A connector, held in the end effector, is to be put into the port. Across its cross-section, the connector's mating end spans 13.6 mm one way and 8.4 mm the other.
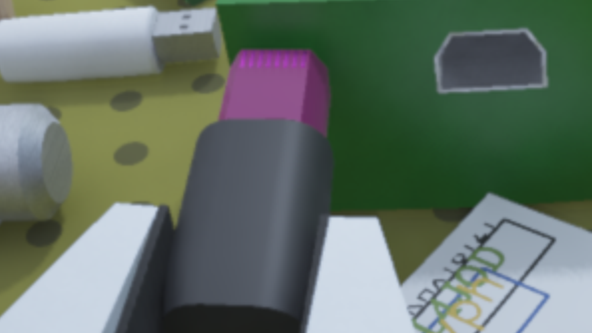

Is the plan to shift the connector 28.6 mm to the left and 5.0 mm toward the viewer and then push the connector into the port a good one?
Not yet. That move goes the wrong way. Tilt the connector's tail end 3° to the left and 3° toward the viewer, pivoting on its leading end. Turn it 4° anticlockwise, as seen from its tail end. Move the connector 28.6 mm to the right and 5.0 mm toward the viewer. Then slide it straight in.
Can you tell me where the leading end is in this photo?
[279, 72]
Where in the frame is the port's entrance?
[490, 61]
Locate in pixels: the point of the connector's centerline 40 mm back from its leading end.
[241, 306]
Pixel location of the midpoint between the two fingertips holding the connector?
[251, 246]
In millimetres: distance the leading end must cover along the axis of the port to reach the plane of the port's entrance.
2.4 mm
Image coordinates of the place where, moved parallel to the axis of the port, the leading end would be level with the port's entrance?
[282, 61]
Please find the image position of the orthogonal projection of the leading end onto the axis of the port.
[490, 71]
